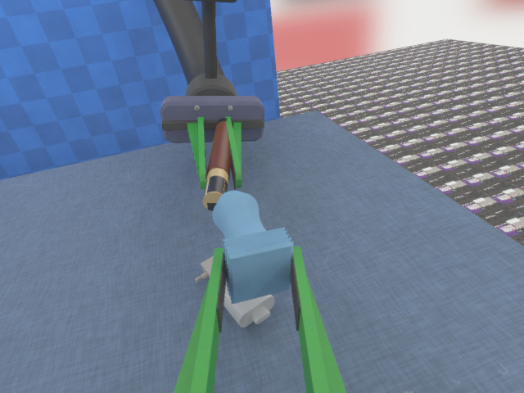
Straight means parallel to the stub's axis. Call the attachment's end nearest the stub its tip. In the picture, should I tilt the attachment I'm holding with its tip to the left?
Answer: No
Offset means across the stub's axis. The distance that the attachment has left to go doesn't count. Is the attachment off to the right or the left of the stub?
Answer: It's off to the right.
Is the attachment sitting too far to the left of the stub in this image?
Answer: No
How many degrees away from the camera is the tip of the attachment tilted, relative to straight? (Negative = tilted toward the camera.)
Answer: 4°
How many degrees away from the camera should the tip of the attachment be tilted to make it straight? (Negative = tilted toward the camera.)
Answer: -4°
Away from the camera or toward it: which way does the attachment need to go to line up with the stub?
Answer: away
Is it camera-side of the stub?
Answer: Yes.
